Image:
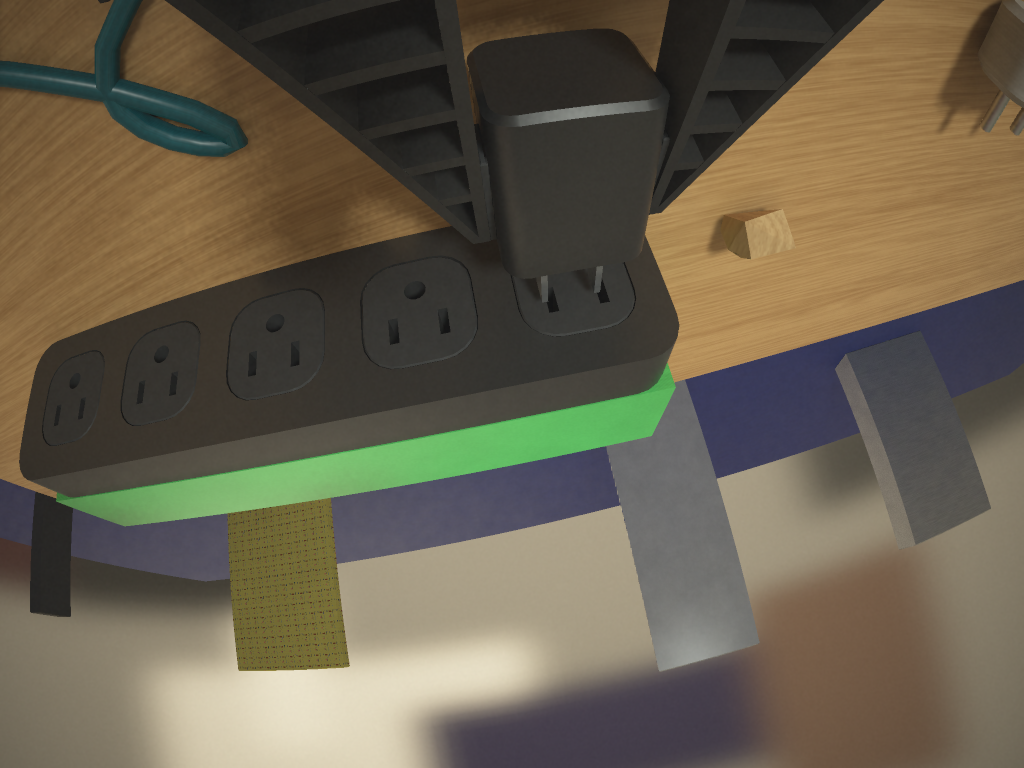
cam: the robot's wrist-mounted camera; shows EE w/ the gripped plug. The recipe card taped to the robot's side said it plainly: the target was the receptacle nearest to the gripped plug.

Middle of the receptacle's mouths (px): (571, 278)
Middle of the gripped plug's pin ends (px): (563, 271)
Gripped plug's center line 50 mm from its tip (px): (563, 103)
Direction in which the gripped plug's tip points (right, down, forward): [0.07, 0.42, 0.90]

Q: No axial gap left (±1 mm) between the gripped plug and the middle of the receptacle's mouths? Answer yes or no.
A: No
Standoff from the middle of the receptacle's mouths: 2.8 mm
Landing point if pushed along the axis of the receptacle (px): (563, 277)

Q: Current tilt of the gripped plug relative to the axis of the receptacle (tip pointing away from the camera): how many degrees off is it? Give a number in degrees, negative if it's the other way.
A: 0
